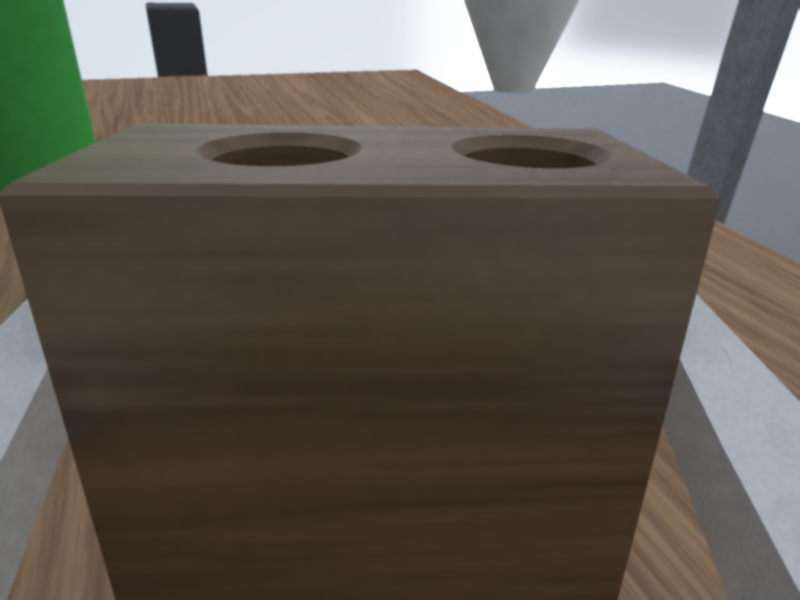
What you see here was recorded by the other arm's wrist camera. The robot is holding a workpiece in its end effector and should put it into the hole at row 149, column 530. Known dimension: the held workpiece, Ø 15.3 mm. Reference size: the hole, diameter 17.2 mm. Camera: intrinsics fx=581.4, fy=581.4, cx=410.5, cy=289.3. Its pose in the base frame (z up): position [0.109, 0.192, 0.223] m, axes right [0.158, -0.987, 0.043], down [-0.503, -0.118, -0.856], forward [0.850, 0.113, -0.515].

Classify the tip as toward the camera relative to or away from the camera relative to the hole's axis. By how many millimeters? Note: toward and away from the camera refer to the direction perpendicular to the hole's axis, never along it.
toward, 18.6 mm
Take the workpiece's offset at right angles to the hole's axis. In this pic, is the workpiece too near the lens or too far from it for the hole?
Too near
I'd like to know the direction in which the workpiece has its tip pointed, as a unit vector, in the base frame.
[-0.06, -0.05, -1.00]
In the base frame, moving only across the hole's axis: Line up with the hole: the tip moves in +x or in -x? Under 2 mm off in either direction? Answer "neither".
+x
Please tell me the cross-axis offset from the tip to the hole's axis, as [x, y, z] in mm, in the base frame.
[18.4, -3.1, -1.6]
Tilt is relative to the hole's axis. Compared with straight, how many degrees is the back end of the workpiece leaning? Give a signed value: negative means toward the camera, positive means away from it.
-2°
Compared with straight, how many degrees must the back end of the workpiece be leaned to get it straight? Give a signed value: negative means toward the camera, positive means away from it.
+2°
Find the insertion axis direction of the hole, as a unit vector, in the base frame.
[-0.09, -0.04, -0.99]
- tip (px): (513, 90)
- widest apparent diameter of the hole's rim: 136 px
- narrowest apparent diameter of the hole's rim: 27 px
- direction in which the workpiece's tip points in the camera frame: [0.00, 0.89, 0.46]
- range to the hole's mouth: 7.9 cm
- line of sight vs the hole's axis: 79°
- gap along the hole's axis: 9.2 mm
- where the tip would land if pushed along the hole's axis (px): (504, 185)
